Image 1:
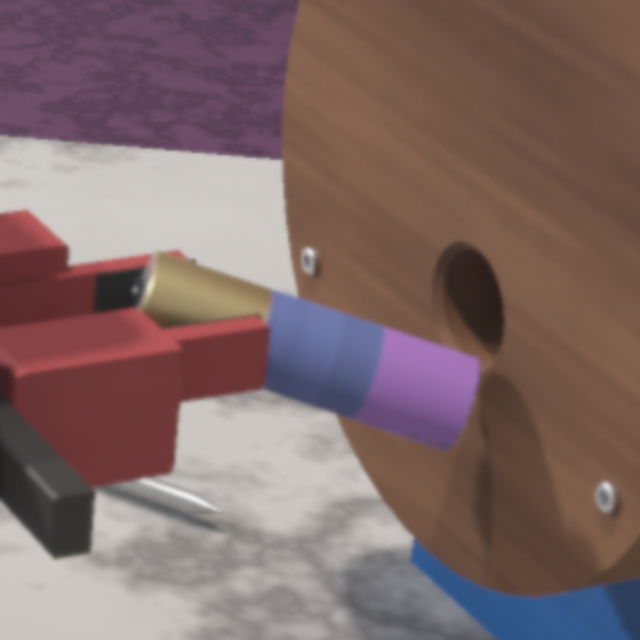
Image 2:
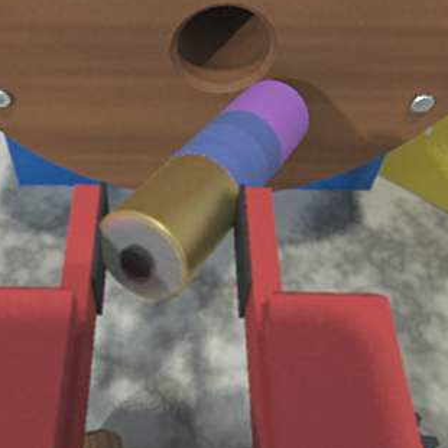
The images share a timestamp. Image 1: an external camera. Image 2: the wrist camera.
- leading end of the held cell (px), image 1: (462, 405)
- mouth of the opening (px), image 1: (467, 307)
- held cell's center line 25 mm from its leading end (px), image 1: (301, 350)
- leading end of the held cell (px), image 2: (272, 115)
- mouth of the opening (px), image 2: (223, 51)
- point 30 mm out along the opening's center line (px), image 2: (230, 174)
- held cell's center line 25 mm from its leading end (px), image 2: (218, 174)
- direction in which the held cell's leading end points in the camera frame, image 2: [0.49, -0.52, 0.70]
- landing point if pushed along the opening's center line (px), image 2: (270, 95)
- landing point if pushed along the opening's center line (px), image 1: (495, 399)
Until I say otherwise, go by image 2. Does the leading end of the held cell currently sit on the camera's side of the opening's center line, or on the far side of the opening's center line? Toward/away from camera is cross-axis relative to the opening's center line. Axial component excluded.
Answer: far side
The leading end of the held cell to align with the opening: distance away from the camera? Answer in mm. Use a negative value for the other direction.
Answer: -12.1
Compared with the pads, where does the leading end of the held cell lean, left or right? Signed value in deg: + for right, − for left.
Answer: 28
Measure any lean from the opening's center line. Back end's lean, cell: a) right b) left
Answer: b
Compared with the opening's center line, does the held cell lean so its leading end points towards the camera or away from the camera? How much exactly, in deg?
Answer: 22° away
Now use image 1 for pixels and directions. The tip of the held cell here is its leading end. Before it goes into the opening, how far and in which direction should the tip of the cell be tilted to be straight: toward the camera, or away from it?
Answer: 18° away from the camera
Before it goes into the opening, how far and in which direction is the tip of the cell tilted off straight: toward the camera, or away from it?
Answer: 18° toward the camera
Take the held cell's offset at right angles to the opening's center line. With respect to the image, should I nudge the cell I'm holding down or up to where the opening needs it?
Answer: up
